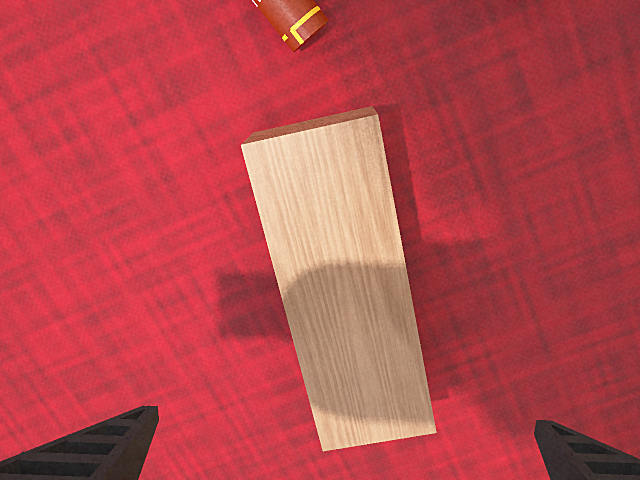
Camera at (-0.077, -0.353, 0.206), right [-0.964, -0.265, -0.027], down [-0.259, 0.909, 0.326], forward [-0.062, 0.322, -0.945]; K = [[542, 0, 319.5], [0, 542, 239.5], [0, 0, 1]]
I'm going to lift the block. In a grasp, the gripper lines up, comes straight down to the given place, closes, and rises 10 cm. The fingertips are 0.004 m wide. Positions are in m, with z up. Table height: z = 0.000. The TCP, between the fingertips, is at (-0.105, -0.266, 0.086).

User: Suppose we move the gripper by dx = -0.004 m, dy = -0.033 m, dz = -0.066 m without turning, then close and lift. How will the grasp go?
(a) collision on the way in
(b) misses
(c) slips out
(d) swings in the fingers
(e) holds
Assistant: e
